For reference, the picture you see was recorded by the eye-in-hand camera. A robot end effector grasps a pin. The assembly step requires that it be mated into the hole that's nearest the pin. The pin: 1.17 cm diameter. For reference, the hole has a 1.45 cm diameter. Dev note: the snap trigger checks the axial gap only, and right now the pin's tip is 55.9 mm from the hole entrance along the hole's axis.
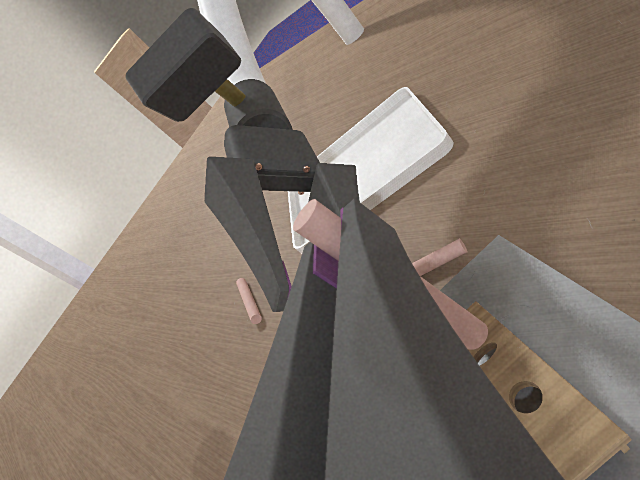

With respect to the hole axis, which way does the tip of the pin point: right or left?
right
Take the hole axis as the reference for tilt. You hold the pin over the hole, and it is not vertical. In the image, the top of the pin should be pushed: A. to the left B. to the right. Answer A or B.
B
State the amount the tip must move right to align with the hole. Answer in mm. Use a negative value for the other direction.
-3.0
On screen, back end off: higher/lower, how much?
Higher, 5.0°
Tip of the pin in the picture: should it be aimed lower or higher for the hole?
higher
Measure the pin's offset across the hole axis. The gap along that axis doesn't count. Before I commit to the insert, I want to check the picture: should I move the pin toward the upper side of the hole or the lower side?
Move it toward the lower side in the picture.
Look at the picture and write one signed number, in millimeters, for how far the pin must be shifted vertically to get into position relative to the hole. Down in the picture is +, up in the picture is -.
+0.8 mm
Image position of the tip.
(474, 335)
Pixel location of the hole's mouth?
(525, 396)
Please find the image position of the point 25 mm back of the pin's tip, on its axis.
(429, 303)
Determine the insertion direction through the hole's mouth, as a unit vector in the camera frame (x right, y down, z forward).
[0.64, 0.57, 0.51]
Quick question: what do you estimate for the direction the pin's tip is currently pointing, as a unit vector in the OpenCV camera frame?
[0.77, 0.53, 0.36]
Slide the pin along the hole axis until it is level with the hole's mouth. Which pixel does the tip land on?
(531, 393)
